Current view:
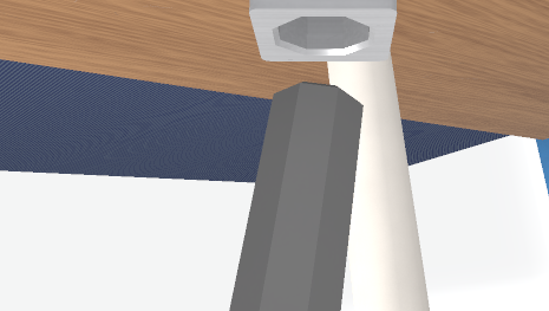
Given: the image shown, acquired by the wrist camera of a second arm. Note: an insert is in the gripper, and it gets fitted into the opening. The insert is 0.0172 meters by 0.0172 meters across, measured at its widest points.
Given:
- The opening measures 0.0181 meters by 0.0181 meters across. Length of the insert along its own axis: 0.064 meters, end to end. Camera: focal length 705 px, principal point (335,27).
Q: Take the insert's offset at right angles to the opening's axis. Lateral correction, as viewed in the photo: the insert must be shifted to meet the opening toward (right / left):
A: Right
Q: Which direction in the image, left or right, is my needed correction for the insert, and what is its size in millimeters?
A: Right, 1.0 mm
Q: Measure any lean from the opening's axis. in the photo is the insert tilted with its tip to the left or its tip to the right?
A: right
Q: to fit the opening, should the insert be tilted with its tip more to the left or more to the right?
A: left
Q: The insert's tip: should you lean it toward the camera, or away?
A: toward
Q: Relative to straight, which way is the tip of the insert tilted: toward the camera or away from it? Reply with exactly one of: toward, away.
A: away
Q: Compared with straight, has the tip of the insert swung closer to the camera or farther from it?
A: farther
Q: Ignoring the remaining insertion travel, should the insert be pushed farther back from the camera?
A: No.
